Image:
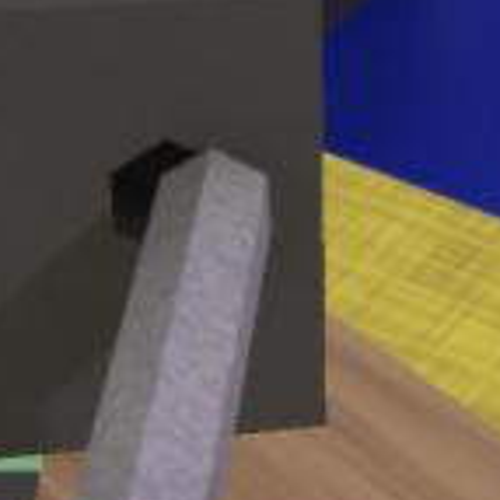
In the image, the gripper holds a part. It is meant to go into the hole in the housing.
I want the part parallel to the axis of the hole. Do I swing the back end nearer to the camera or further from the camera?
further
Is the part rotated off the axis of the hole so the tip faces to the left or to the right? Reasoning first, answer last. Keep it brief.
Tip at (217, 199)
30 mm back along its center line: (154, 480)
If it were straight, that would be at (300, 473)
The difference has a component of 142.0 px to the left
At about 19.42 px/mm, that's 142.0 / 19.42 = 7.3 mm
Its back end leans asin(7.3 / 30) = 14° that way, so its tip points to the right
Final answer: right
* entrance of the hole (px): (169, 198)
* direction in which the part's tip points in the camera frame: [0.01, -0.63, 0.78]
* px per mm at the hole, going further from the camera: 14.3
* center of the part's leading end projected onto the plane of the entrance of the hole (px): (212, 181)
